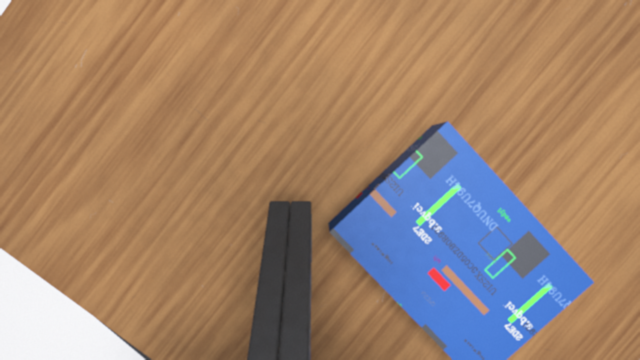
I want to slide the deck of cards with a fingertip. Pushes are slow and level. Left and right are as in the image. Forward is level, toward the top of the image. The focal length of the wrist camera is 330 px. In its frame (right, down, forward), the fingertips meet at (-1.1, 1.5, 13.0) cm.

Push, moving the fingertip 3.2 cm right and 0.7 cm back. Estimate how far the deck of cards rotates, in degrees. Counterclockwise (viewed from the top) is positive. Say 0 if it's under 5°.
0
